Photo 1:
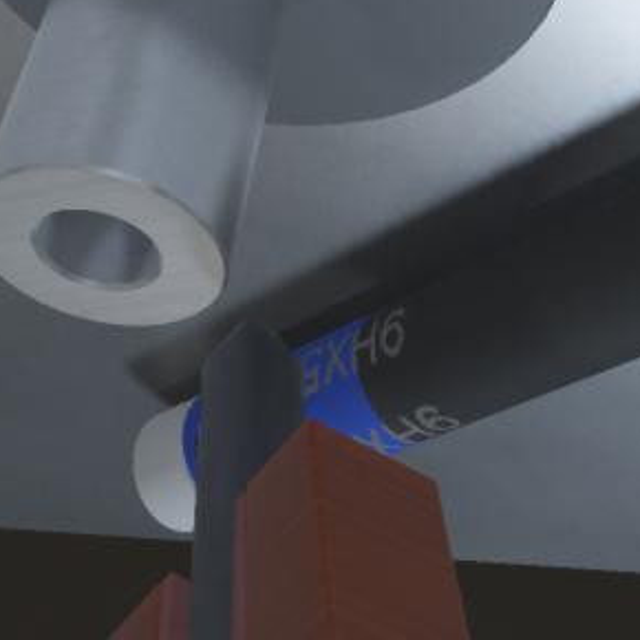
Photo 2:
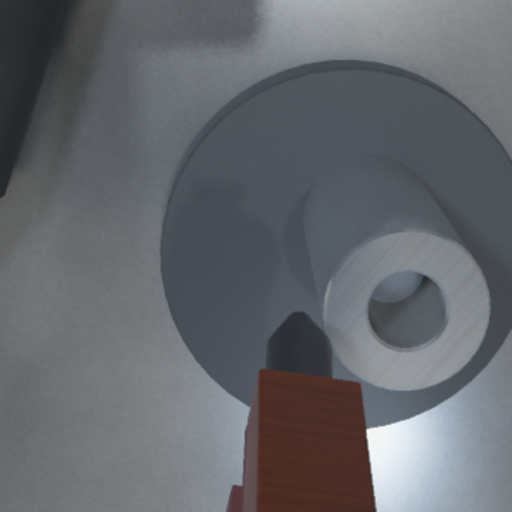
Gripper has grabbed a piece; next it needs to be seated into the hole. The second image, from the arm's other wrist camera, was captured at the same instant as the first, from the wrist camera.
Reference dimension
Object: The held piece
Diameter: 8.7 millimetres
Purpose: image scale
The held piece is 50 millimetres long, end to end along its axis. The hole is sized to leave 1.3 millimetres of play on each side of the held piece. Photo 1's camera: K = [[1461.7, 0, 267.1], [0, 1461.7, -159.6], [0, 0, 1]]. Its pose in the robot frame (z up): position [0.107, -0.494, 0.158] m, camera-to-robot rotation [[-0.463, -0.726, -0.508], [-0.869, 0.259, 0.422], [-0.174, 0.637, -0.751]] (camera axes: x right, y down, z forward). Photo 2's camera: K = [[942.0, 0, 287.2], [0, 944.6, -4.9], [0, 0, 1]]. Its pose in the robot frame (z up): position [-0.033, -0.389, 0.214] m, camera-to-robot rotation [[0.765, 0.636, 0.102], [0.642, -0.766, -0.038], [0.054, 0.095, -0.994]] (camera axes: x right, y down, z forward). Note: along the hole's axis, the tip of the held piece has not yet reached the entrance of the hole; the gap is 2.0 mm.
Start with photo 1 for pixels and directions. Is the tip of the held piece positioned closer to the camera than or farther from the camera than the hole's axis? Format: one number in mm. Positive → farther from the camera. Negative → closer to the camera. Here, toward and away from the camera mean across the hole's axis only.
+3.1
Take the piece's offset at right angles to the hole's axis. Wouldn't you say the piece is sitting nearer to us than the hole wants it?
No
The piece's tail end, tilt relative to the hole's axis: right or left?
right
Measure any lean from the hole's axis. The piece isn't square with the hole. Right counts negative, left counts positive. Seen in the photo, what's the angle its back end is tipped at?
-7°
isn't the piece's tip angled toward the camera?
no
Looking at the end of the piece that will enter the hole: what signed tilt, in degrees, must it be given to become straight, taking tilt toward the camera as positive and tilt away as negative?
18°
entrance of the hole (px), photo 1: (96, 251)
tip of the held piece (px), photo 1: (253, 333)
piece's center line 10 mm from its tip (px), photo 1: (251, 420)
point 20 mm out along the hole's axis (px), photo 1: (29, 468)
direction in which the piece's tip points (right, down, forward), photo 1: [0.00, -0.41, 0.91]
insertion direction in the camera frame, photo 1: [0.17, -0.64, 0.75]
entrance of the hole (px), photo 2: (407, 311)
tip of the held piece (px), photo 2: (298, 320)
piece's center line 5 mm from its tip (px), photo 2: (299, 347)
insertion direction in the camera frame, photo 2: [-0.05, -0.09, 0.99]
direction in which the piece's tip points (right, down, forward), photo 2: [0.00, -0.41, 0.91]
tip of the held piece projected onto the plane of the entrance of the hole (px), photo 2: (297, 313)
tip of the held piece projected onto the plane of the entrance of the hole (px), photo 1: (257, 313)
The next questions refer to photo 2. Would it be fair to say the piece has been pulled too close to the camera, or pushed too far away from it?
pulled
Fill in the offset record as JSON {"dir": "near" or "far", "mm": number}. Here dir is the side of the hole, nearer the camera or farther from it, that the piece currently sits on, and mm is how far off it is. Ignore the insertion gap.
{"dir": "near", "mm": 4.2}
